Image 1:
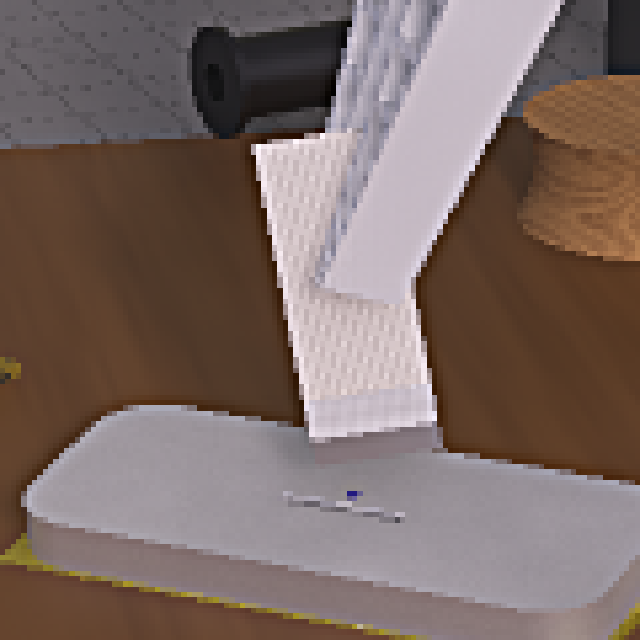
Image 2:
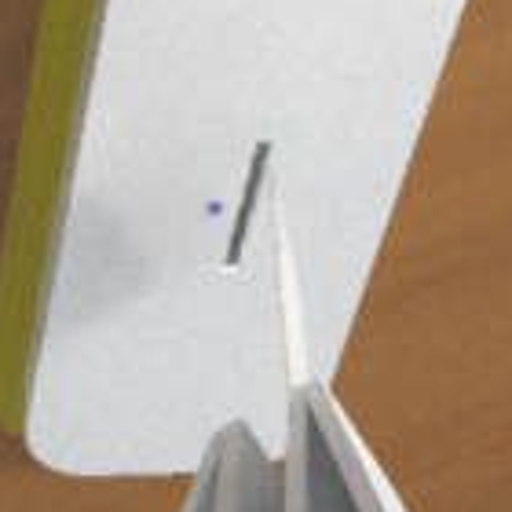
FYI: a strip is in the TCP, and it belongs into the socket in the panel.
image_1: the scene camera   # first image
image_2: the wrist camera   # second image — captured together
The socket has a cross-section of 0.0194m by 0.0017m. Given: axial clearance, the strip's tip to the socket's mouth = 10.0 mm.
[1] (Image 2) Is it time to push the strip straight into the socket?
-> No. Swing the strip's rear end 9 degrees right and 7 degrees closer to the camera, pivoting on its tip. Roll it 23 degrees clockwise, as seen from its rear end. Shift the strip 3 mm left and 6 mm farther from the camera. Then push it straight in.
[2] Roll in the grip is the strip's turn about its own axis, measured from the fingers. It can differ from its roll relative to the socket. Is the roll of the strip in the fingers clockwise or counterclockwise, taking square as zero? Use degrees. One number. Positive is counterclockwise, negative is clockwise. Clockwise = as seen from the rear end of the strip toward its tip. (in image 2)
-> -19
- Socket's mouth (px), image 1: (341,507)
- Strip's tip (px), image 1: (379,456)
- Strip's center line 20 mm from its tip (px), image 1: (354,326)
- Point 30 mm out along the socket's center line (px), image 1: (328,324)
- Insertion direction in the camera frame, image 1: [0.04, 0.85, 0.53]
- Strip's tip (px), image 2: (281,222)
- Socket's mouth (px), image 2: (246,207)
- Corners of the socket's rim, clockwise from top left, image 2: (257,142), (272,143), (236,268), (223,268)
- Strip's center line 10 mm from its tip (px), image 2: (289,302)
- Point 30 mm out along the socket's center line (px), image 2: (306,420)
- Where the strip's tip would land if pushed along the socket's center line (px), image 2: (263,161)
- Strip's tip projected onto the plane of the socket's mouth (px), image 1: (383,516)
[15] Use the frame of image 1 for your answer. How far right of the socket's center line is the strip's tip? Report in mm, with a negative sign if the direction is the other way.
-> 6
